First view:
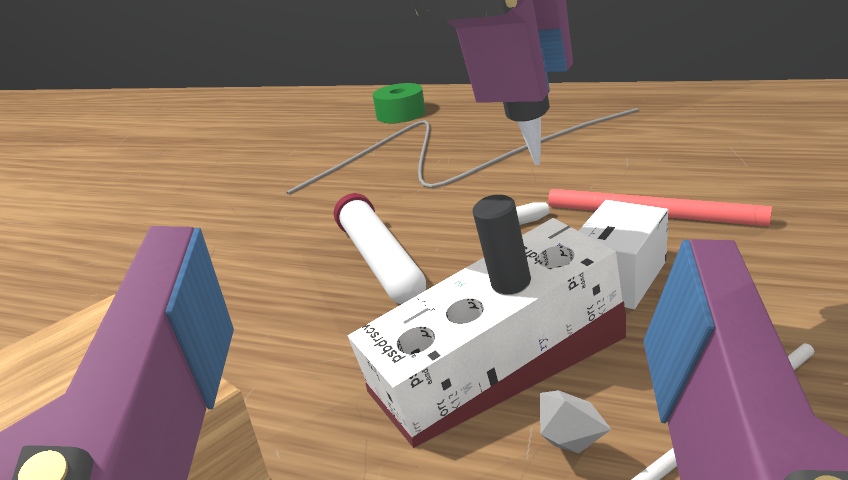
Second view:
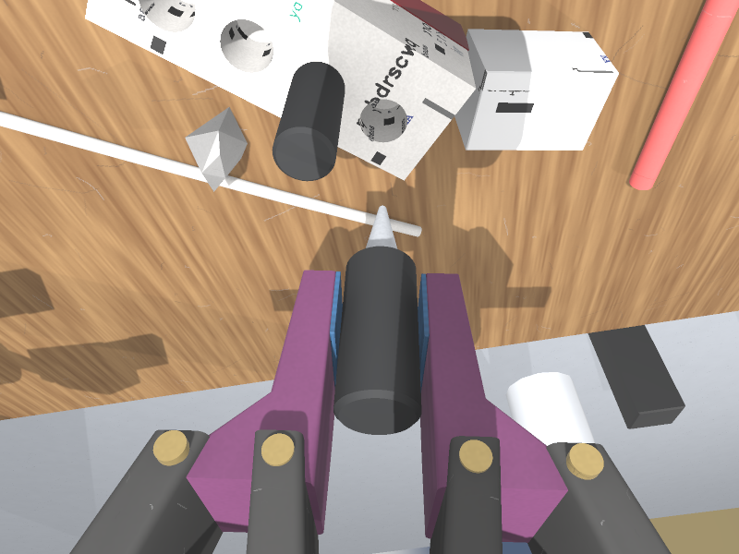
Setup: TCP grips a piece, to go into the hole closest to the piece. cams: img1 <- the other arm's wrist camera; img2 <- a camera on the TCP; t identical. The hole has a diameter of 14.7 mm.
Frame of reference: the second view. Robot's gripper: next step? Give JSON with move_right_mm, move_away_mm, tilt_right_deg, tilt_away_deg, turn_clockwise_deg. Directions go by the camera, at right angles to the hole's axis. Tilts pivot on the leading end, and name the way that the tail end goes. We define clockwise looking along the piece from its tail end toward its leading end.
{"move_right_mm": -0.4, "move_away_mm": 0.5, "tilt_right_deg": 0, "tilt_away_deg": 0, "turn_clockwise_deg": 0}
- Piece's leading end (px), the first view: [537, 163]
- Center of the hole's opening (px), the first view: [555, 256]
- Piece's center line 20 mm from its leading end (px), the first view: [528, 114]
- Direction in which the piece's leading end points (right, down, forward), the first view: [0.25, 0.81, 0.53]
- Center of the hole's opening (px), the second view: [383, 121]
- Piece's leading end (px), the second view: [382, 208]
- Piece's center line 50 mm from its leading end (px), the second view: [378, 383]
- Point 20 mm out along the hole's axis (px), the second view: [382, 159]
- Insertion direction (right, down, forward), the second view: [0.03, -0.73, 0.68]
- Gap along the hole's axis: 42 mm
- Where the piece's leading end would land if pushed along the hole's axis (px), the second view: [384, 120]
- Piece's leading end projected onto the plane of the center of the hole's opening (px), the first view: [554, 256]

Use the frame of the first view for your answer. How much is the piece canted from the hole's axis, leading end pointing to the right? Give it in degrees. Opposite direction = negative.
0

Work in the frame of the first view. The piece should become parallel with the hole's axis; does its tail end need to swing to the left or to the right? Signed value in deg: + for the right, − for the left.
0
